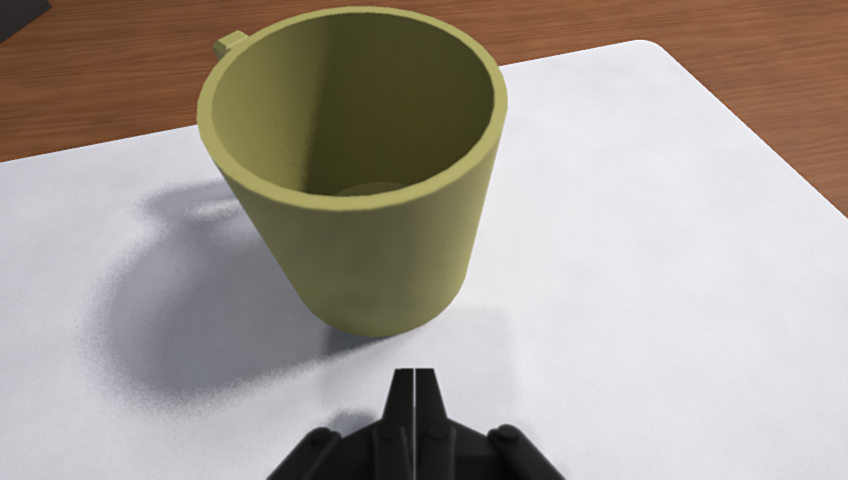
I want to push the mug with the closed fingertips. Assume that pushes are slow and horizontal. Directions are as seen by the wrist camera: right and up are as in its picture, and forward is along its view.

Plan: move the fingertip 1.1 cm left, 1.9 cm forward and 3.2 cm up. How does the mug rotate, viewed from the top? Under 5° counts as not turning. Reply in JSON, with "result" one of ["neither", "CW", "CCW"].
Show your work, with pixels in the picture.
The push goes from [414, 386] to [384, 278].
In the picture, it goes mostly up.
The center of mass is at [362, 192]. Projected to the push's height, it's at [365, 211].
The push's line passes through the center of mass.
Pushing up, through the center of mass, slides it with almost no turn.
Answer: {"result": "neither"}
